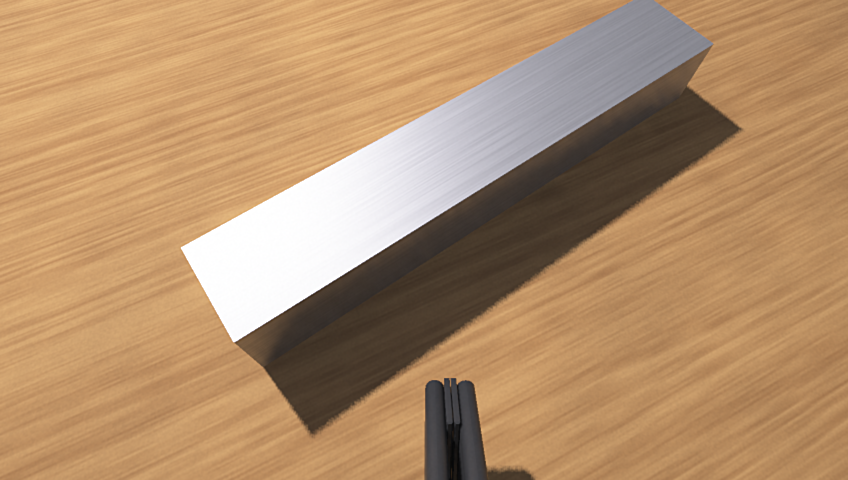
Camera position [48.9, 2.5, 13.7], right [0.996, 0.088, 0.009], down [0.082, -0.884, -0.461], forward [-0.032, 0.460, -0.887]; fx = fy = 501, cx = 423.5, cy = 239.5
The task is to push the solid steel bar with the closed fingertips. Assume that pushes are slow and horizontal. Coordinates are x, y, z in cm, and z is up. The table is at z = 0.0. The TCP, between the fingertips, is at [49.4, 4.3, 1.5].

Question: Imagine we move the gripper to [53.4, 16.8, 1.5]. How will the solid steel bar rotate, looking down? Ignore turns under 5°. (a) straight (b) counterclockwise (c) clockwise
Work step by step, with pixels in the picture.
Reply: The push goes from [448, 418] to [588, 48].
In the picture, it goes mostly up.
The center of mass is at [476, 158]. Projected to the push's height, it's at [477, 153].
The push's line passes right of the center of mass.
Pushing up, right of the center of mass, turns it counterclockwise.
Answer: b

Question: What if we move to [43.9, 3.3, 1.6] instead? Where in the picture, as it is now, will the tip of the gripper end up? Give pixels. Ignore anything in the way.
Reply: [204, 440]
